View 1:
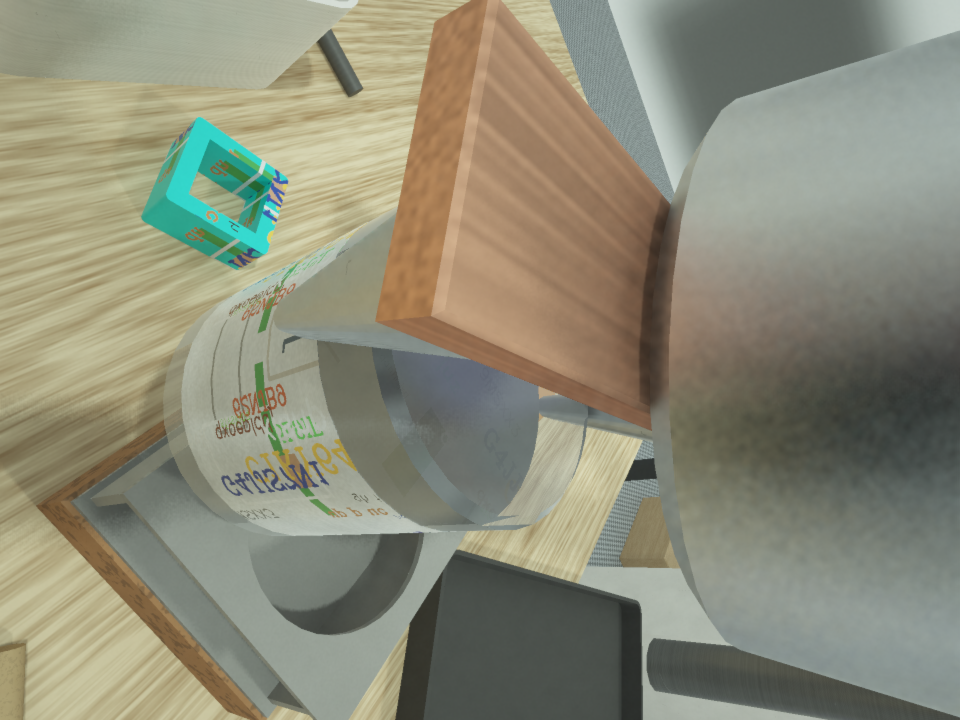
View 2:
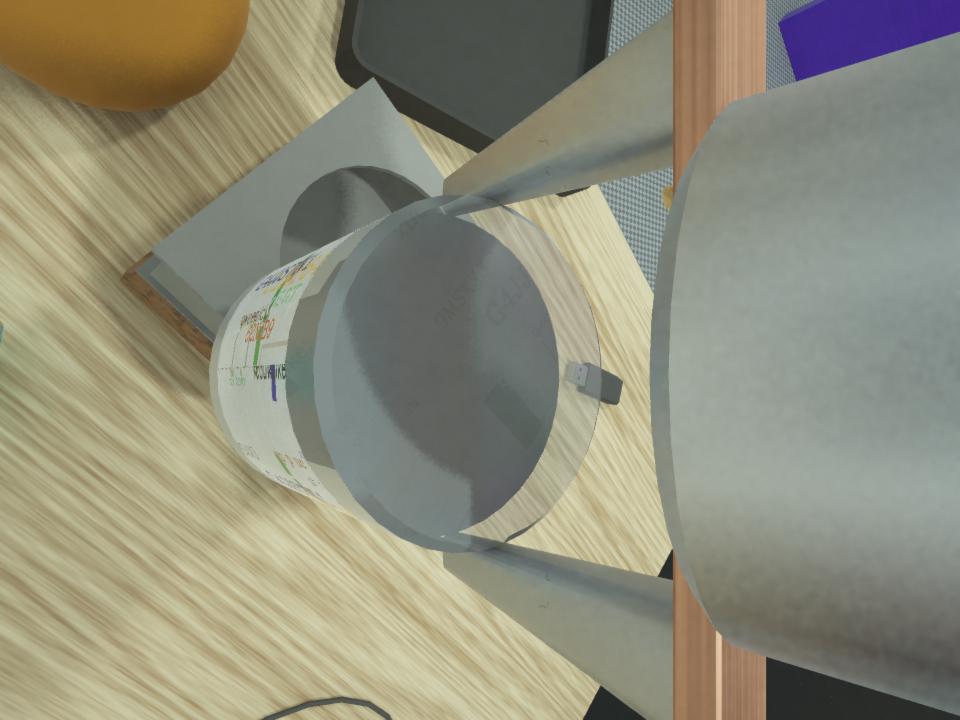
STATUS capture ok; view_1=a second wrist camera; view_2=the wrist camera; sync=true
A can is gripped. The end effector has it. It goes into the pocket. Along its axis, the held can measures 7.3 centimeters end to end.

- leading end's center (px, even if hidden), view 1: [288, 410]
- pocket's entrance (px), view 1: [349, 517]
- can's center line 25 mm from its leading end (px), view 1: [348, 394]
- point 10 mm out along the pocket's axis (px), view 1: [370, 515]
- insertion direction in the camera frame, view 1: [-0.77, 0.19, 0.60]
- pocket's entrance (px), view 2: [382, 269]
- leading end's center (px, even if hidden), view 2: [331, 375]
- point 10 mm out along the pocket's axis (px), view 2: [397, 264]
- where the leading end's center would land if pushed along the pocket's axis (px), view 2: [309, 375]
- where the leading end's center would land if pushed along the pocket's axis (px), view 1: [254, 419]
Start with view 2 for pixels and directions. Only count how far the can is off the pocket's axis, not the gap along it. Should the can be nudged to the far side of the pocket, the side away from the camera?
Yes
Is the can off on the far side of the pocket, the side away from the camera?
No
